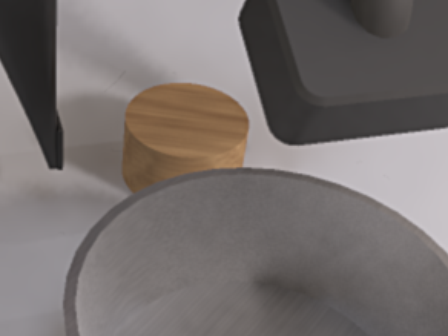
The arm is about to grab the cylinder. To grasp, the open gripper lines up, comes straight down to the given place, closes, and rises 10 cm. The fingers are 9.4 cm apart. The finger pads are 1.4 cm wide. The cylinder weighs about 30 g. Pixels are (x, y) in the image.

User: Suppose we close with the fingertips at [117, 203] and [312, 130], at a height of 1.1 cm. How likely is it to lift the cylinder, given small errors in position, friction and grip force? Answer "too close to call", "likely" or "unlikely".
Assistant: likely
